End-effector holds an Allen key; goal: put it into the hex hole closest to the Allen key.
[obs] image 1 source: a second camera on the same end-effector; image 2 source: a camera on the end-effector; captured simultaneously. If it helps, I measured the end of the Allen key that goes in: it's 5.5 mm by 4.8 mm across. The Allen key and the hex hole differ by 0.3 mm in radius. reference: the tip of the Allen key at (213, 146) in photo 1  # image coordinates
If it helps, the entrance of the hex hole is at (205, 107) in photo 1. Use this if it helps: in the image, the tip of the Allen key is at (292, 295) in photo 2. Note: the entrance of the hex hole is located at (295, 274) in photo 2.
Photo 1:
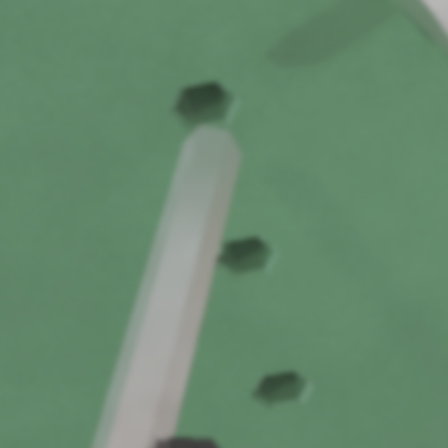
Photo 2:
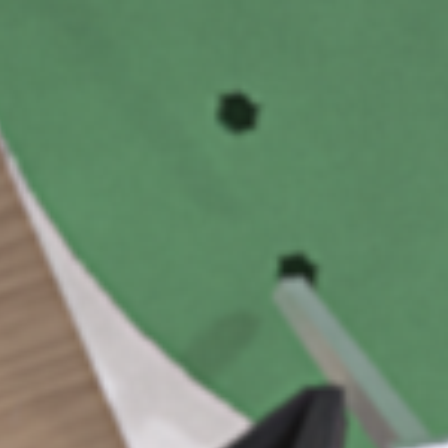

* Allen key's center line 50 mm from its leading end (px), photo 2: (391, 427)
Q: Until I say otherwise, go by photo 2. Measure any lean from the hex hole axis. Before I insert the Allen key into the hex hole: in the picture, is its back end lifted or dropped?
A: Dropped
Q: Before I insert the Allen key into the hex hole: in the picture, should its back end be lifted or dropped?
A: Lifted
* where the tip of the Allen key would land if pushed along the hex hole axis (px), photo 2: (300, 287)
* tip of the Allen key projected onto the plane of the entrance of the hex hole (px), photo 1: (202, 93)
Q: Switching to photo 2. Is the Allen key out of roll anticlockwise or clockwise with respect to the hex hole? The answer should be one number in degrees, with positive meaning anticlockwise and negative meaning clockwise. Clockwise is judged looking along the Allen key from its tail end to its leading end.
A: -16.3
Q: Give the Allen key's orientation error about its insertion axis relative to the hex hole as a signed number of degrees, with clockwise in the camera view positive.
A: 16.3°
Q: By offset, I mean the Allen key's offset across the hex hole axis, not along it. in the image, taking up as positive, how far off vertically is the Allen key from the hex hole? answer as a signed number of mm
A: -1.9 mm
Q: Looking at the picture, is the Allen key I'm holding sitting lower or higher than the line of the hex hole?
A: lower
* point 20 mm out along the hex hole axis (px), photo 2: (272, 298)
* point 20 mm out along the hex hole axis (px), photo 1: (239, 266)
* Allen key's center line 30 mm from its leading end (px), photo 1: (150, 376)
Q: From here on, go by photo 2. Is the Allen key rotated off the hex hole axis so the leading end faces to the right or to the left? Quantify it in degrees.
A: left, 18.9°
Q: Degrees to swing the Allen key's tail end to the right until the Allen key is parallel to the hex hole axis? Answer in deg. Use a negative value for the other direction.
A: -18.9
